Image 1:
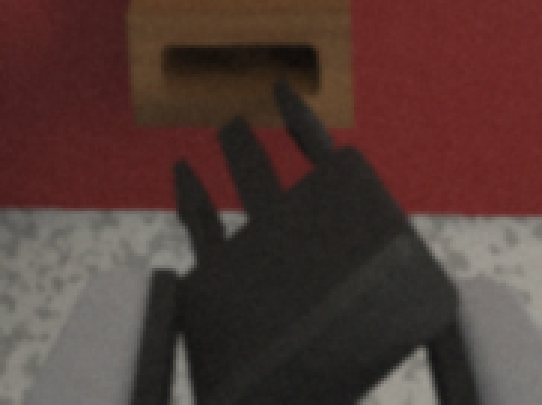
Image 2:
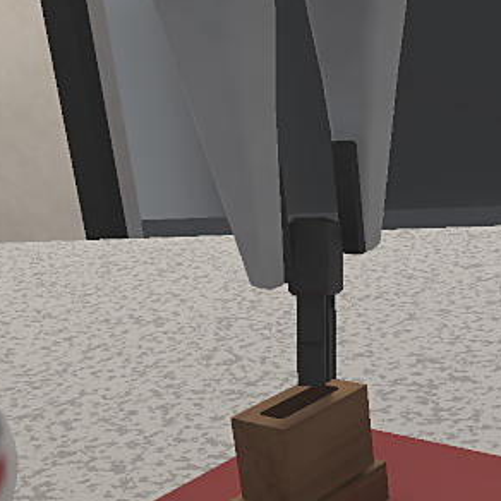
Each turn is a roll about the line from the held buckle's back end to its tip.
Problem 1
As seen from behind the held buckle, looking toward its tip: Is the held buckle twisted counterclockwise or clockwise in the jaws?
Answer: counterclockwise

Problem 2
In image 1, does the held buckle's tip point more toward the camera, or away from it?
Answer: away
